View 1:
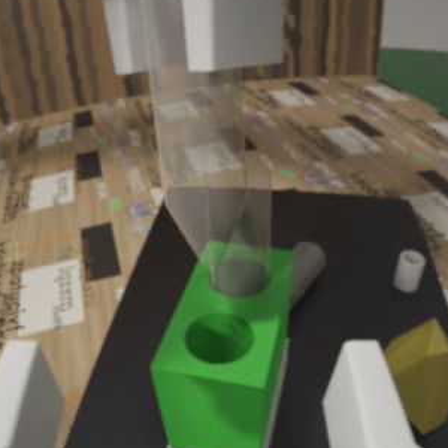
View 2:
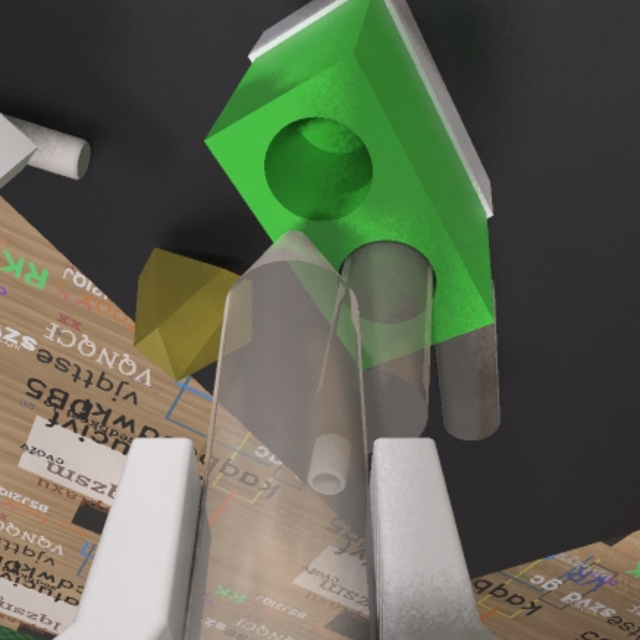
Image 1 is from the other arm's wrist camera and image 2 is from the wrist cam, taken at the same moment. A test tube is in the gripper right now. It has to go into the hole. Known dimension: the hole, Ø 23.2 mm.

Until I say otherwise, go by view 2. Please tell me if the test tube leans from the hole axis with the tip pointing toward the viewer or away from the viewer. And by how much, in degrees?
Toward, 2.8°
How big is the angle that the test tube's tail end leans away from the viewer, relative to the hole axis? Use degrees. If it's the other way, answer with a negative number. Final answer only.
2.8
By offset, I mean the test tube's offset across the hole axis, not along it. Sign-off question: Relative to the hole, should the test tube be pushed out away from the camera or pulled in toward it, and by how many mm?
Out away from the camera, 1 mm
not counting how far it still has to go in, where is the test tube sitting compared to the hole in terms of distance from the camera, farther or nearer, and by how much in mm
nearer, 1 mm
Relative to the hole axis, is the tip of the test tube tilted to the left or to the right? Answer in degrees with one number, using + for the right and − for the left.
-9.2
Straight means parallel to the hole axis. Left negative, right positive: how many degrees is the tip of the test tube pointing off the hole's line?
-9.2°
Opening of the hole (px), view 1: [219, 337]
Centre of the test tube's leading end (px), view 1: [212, 262]
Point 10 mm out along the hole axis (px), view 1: [218, 315]
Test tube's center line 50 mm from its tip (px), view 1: [195, 80]
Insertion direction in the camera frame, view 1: [0.05, 0.71, 0.70]
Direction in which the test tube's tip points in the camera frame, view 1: [0.08, 0.82, 0.57]
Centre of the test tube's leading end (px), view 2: [293, 243]
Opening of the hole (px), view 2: [318, 171]
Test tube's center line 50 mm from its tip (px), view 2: [286, 470]
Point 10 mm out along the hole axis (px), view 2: [311, 193]
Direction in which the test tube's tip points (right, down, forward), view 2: [0.00, -0.73, 0.68]
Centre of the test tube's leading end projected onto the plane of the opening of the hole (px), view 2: [318, 166]
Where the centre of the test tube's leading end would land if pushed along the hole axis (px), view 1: [216, 339]
